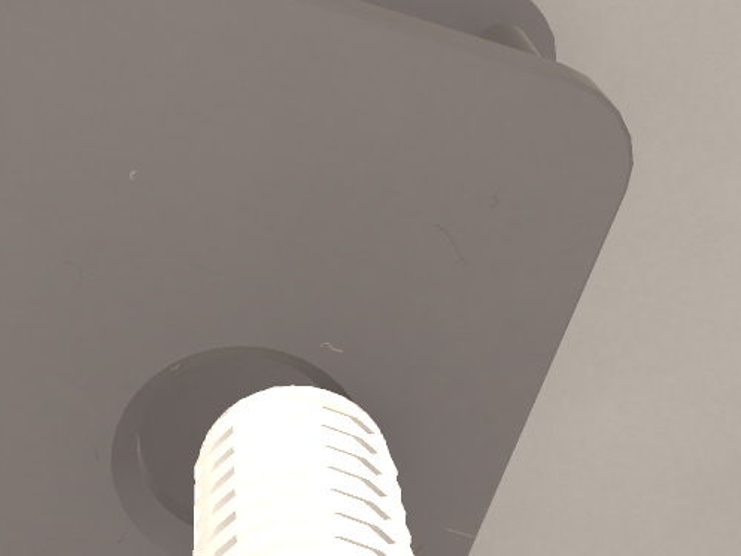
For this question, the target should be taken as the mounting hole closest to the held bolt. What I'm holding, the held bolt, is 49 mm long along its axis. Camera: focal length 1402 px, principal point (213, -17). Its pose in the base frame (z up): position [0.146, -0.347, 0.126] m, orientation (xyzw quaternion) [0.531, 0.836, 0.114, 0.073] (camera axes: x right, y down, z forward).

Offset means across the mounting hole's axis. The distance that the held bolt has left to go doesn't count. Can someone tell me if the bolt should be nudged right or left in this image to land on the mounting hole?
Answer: It should be nudged left.
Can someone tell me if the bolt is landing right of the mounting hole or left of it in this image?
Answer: It's landing right of it.
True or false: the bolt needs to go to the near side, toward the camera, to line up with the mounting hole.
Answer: True
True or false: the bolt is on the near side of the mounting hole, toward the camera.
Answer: False
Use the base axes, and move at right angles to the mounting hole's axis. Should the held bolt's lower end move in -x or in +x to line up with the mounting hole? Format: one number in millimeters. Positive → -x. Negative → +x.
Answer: -1.4
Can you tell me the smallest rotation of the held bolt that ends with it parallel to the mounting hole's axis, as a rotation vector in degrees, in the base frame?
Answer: [0, 0, 0]
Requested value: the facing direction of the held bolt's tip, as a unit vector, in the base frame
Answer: [0.00, 0.00, -1.00]
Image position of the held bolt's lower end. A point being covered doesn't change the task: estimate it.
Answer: (293, 468)
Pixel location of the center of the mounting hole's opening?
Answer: (241, 462)
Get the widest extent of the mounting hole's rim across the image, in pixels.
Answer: 210 px
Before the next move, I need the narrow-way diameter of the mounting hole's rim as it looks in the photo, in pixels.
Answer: 182 px
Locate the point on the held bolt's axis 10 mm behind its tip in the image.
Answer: (301, 550)
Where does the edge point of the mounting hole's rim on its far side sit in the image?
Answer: (247, 552)
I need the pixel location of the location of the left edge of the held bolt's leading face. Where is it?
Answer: (203, 473)
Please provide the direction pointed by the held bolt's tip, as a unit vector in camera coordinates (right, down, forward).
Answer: [0.00, -0.27, 0.96]
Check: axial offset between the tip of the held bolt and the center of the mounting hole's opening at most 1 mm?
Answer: yes
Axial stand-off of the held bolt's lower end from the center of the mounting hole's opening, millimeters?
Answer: 0.2 mm
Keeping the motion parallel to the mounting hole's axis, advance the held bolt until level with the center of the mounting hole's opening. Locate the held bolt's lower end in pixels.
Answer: (293, 466)
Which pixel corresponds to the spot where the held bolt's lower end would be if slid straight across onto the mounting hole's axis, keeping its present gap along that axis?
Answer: (241, 463)
